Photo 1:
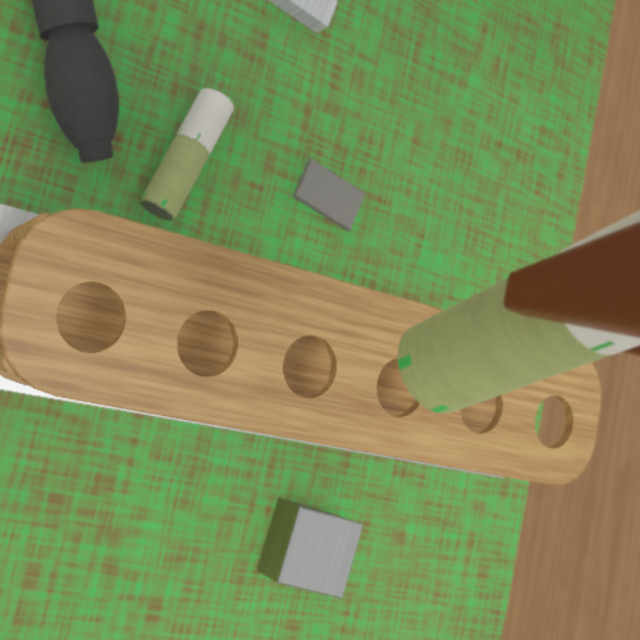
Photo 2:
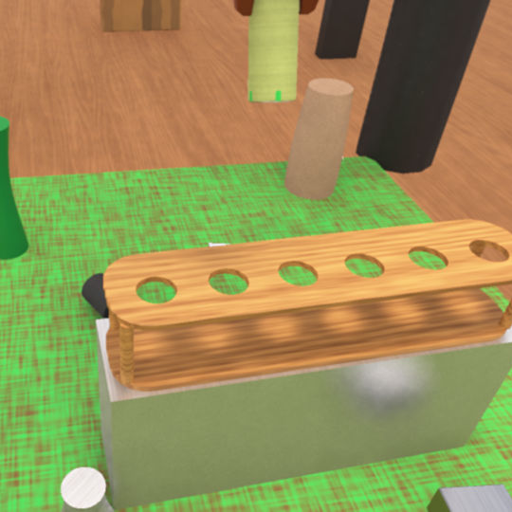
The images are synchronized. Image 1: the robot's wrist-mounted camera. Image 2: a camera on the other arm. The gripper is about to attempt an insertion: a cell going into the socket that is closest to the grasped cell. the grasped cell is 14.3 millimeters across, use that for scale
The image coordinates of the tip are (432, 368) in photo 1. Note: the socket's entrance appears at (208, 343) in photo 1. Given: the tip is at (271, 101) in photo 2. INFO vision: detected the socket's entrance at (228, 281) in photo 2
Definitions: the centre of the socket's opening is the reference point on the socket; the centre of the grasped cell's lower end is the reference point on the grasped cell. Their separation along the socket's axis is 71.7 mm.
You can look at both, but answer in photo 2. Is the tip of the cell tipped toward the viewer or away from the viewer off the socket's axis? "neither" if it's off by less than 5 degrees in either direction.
toward
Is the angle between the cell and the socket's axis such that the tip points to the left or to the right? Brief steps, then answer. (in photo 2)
Tip at (271, 101)
20 mm back along its center line: (273, 30)
If it were straight, that would be at (282, 33)
The difference has a component of 9.4 px to the left
At about 3.52 px/mm, that's 9.4 / 3.52 = 2.7 mm
Its rear end leans asin(2.7 / 20) = 8° that way, so its tip points to the right
Answer: right
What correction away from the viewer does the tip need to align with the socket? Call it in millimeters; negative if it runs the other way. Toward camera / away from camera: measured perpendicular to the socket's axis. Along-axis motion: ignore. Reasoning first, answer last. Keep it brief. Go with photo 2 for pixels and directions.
Photo 2: tip at (271, 101), socket at (228, 281)
Photo 1: tip at (432, 368), socket at (208, 343)
Let g be the gap along the axis, d the offset away from photo 2's camera, and s the offset to the right in photo 2
s ≈ 5.4 mm
In photo 2 it looks 56.0 mm out along the axis: 0.77 g + 0.64 d - 0.01 s = 56.0
In photo 1 it looks 1.5 mm across the axis (down is positive): -0.85 d + 0.52 s = 1.5
Solving: g = 71.5 mm, d = 1.5 mm
Answer: -1.5
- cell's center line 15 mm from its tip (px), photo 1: (506, 336)
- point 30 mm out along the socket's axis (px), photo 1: (271, 347)
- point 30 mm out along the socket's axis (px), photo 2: (237, 215)
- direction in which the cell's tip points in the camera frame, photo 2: [0.04, 0.95, 0.30]
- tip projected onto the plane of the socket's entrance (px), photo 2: (243, 280)
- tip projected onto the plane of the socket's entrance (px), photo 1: (228, 351)
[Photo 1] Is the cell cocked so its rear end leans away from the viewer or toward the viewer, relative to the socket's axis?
away
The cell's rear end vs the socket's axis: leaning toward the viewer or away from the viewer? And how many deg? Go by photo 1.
3 degrees away
